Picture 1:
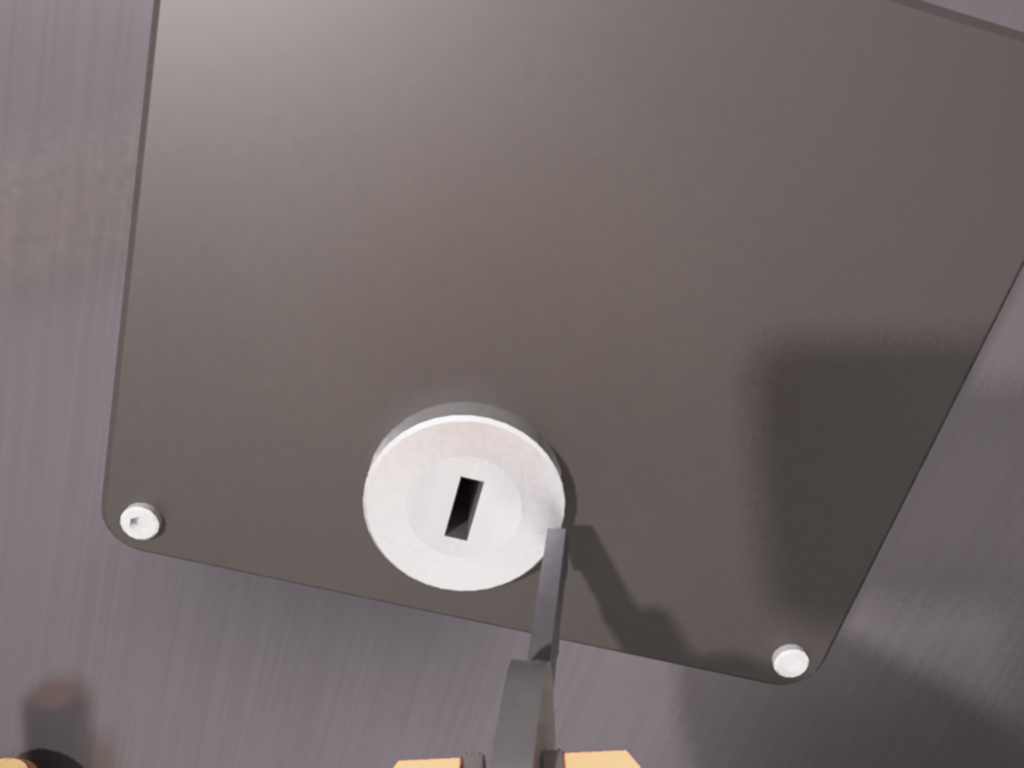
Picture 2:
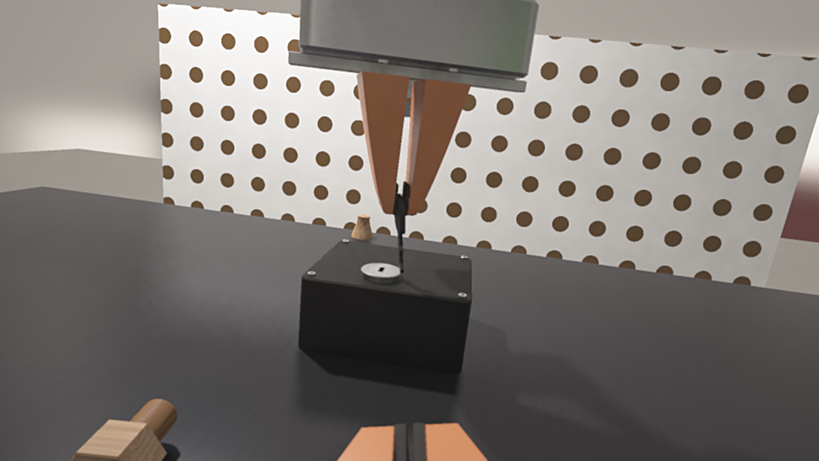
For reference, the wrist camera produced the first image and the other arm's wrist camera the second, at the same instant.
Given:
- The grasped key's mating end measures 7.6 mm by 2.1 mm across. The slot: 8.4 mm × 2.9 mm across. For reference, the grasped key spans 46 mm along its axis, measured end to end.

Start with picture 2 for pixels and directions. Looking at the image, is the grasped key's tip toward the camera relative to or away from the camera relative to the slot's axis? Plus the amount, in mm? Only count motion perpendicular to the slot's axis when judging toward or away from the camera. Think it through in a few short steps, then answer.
Picture 2: tip at (401, 272), slot at (381, 269)
Picture 1: tip at (559, 538), slot at (464, 508)
Let g be the gap along the axis, d the offset away from picture 2's camera, and s the offset to the right in picture 2
s ≈ 11.7 mm
In picture 2 it looks -0.5 mm out along the axis: 0.94 g + 0.33 d - 0.01 s = -0.5
In picture 1 it looks 2.7 mm out along the axis: 0.51 g - 0.86 d + 0.04 s = 2.7
Solving: g = 0.4 mm, d = -2.3 mm
Answer: 2.3 mm toward
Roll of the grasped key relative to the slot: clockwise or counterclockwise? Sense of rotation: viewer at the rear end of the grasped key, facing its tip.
Counterclockwise
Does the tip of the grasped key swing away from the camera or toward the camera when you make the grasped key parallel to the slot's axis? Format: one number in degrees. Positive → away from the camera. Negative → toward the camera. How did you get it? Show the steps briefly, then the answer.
If it were straight, the grasped key would be seen about 71° from end-on
It's seen about 64° from end-on
Its rear end leans 71 - 64 = 7° toward the camera, so its tip points away from the camera
Answer: -7
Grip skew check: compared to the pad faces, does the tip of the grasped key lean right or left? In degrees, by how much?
8 degrees right
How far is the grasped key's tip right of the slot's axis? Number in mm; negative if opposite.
+11.7
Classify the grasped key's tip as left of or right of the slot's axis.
Right
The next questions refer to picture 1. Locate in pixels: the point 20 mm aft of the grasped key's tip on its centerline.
(543, 665)
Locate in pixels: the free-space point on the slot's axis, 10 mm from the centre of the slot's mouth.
(460, 557)
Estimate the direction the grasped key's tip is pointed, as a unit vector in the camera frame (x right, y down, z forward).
[0.13, -0.47, 0.87]
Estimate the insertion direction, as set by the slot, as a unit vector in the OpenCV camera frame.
[-0.01, -0.38, 0.92]
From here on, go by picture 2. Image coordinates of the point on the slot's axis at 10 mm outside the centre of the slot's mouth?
(383, 253)
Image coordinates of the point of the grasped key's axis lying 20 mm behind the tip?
(400, 240)
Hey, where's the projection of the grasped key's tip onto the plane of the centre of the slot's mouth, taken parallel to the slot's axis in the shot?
(401, 272)
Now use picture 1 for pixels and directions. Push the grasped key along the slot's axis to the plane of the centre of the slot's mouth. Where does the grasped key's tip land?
(559, 536)
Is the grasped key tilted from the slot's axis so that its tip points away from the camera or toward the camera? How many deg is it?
6 degrees toward
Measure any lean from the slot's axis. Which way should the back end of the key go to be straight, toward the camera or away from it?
Toward the camera, by 6°.
